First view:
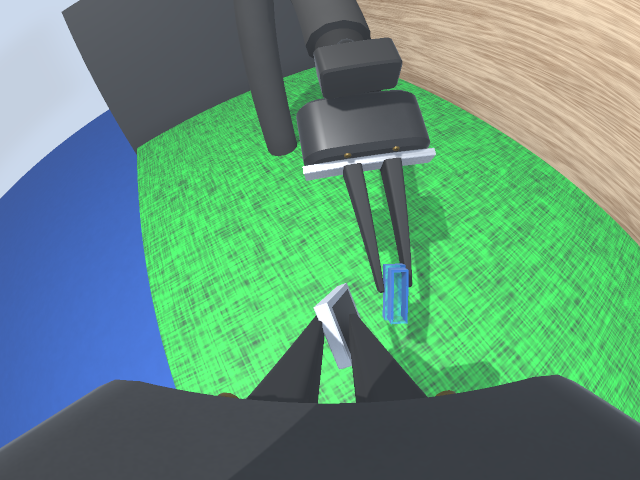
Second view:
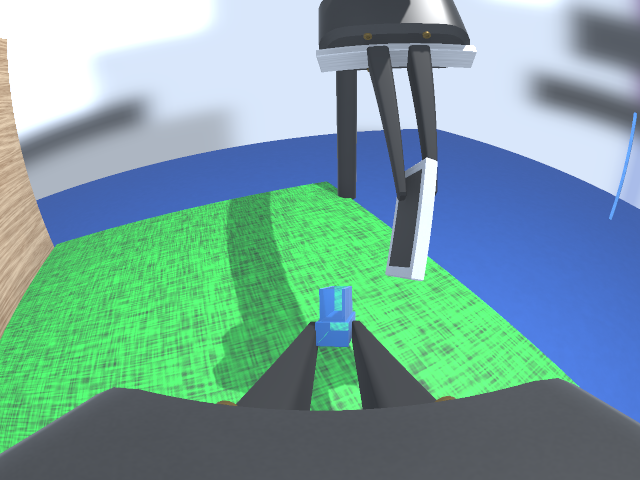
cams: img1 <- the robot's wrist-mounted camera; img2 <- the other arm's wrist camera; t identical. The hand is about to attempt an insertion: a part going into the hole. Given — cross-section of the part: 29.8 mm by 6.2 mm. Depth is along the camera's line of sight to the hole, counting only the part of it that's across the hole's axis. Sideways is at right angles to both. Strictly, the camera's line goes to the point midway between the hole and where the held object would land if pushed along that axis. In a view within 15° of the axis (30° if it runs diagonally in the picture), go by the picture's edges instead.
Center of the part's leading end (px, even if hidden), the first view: (351, 307)
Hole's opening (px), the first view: (399, 297)
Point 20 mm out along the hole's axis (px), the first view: (407, 304)
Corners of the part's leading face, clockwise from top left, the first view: (338, 286), (346, 283), (363, 327), (355, 329)
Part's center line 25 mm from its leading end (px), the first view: (344, 318)
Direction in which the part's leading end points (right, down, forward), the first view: [0.24, -0.01, 0.97]
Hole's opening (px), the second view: (337, 287)
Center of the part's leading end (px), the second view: (402, 278)
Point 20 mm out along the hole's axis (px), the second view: (337, 244)
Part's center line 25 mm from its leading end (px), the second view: (410, 226)
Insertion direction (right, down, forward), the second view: [0.01, 0.99, -0.12]
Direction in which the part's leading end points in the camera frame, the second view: [-0.18, 0.98, -0.08]
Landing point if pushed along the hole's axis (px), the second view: (402, 285)
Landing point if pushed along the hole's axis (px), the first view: (350, 305)
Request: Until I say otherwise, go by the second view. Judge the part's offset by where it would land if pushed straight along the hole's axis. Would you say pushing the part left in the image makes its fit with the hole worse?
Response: No
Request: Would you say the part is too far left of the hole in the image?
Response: No
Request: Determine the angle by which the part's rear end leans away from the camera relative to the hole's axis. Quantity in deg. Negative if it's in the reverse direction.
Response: -1
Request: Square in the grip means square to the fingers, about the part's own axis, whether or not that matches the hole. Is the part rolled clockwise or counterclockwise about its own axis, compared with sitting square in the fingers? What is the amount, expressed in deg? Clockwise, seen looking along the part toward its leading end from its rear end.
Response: 21° counterclockwise
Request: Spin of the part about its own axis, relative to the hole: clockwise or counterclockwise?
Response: Counterclockwise
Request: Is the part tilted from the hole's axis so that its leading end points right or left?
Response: Left
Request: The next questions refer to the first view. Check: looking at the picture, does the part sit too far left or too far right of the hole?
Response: Too far left
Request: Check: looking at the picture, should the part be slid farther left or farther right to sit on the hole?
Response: Farther right
